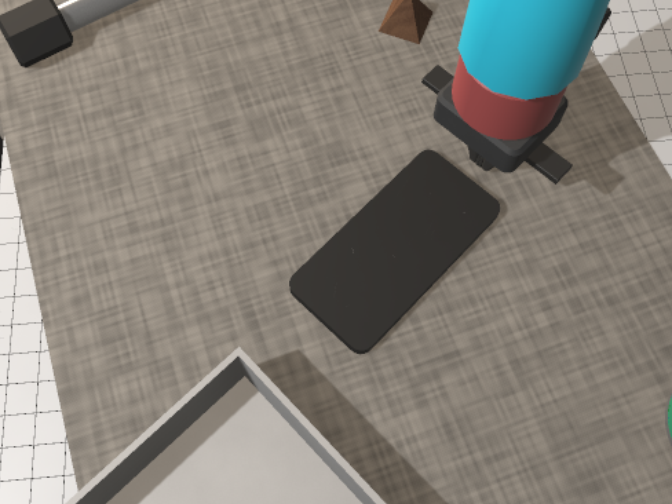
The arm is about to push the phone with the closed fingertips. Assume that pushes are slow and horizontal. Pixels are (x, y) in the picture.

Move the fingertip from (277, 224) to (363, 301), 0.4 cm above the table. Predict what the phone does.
It slides, and turns counterclockwise by about 30° (seen from above).
